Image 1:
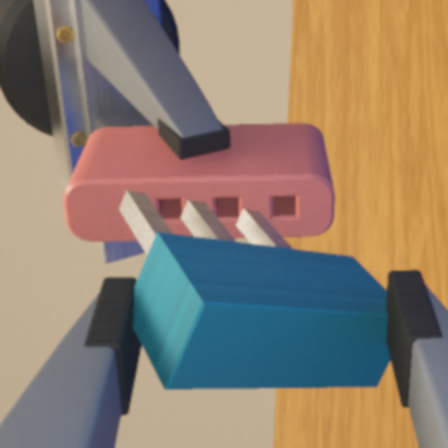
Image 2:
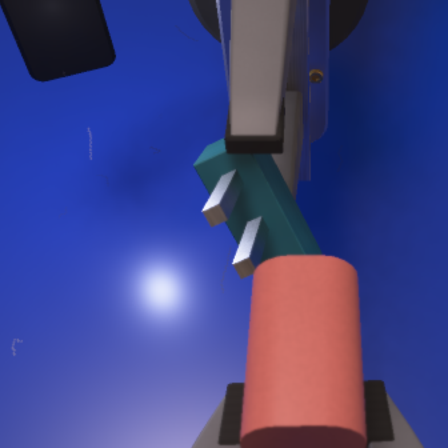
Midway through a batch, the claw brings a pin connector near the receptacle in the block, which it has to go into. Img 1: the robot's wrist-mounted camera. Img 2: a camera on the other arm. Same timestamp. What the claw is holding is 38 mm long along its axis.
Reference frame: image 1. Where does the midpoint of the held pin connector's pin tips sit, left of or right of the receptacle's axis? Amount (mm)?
left, 6.6 mm

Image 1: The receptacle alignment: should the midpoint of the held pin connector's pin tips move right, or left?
right

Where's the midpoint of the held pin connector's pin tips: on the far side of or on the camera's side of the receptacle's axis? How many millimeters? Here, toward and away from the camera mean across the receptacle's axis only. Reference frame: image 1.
camera's side, 11.4 mm

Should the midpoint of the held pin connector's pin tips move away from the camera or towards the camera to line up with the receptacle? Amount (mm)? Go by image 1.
away, 11.4 mm

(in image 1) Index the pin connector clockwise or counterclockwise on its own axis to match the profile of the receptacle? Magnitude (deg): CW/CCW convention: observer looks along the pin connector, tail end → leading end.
counterclockwise, 25.9°

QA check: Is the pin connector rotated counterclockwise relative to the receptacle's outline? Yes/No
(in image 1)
No

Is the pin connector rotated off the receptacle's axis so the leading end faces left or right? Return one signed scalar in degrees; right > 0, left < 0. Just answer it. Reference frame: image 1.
-26.7

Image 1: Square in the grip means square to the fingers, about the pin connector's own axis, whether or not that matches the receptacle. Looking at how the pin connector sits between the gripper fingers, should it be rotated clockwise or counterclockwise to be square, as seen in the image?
Counterclockwise

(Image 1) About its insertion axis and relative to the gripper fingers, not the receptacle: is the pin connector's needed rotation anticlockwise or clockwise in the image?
anticlockwise
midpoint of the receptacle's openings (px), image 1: (227, 209)
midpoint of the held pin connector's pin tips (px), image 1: (192, 210)
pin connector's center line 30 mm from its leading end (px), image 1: (271, 312)
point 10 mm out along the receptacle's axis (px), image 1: (225, 236)
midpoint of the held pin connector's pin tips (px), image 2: (244, 268)
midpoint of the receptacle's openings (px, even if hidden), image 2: (307, 372)
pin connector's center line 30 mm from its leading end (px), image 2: (262, 212)
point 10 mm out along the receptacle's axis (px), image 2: (307, 324)
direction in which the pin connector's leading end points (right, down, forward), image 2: [-0.02, 0.37, -0.93]
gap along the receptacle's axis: 19.6 mm
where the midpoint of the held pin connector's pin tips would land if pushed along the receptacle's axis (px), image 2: (236, 357)
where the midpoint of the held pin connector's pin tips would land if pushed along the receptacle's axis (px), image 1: (200, 158)

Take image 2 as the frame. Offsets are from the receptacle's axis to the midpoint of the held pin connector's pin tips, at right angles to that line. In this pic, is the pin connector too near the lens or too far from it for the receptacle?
Too near

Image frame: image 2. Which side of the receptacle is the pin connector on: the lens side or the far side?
the lens side
